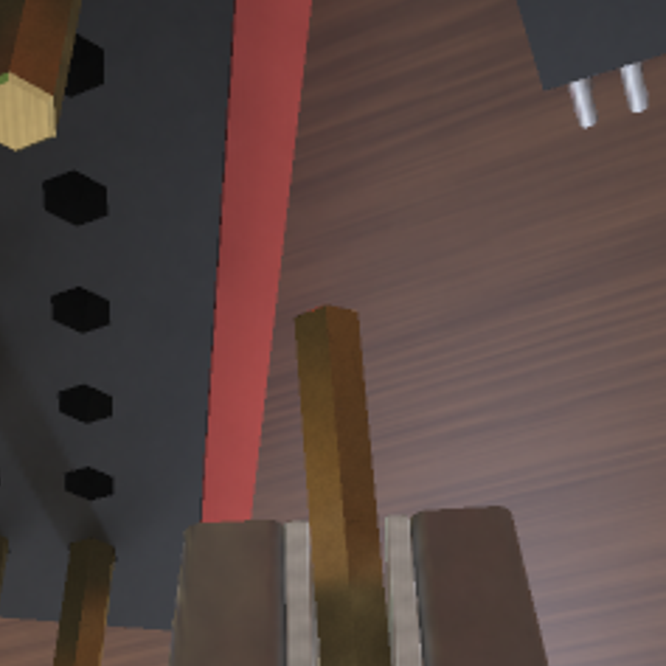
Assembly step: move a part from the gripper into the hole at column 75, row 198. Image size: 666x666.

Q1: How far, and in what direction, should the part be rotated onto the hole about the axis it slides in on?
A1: 9 degrees clockwise
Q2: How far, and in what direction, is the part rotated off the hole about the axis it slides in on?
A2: 9 degrees counterclockwise
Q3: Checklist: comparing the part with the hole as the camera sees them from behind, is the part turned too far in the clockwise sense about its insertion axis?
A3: No
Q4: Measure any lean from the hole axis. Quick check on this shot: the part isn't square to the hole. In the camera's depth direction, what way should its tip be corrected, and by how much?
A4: Away from the camera, 11°
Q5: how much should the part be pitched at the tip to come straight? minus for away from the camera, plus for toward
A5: -11°
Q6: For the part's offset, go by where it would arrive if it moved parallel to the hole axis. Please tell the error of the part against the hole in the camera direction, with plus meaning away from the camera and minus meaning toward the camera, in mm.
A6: -3 mm
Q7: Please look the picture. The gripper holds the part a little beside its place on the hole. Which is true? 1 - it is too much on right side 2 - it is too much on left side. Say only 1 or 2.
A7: 1
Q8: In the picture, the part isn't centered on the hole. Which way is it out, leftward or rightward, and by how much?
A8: Rightward, 22 mm
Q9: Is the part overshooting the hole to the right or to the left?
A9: right
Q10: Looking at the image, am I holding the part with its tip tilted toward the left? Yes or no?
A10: Yes
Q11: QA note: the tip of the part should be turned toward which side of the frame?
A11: Right
